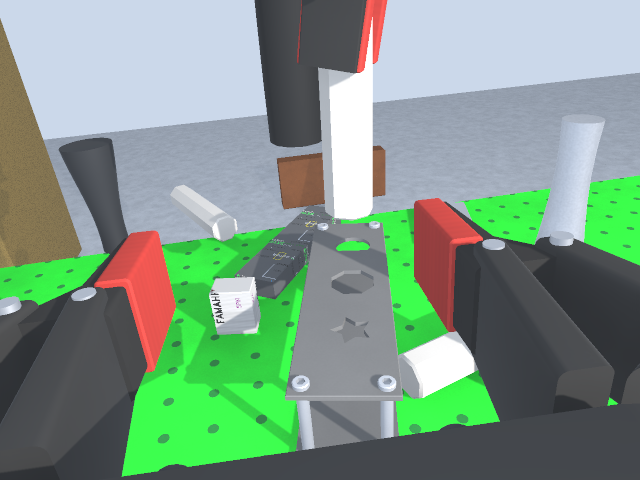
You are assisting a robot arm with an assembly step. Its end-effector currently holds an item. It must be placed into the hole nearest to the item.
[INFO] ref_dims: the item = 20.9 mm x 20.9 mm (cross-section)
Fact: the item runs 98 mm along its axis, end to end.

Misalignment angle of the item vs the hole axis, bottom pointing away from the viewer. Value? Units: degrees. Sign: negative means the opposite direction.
-1
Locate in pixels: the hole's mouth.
[352, 281]
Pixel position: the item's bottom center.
[349, 212]
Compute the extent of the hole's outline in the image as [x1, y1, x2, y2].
[330, 270, 373, 293]
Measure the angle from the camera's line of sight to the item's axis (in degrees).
67°
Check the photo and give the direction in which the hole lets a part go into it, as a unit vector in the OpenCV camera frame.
[0.07, 0.88, 0.47]
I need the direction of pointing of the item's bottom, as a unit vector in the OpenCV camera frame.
[0.05, 0.89, 0.45]
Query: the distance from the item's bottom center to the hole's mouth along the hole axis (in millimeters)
39.2 mm
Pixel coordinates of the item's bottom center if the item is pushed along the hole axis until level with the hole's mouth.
[352, 281]
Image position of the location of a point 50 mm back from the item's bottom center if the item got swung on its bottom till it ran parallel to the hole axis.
[344, 104]
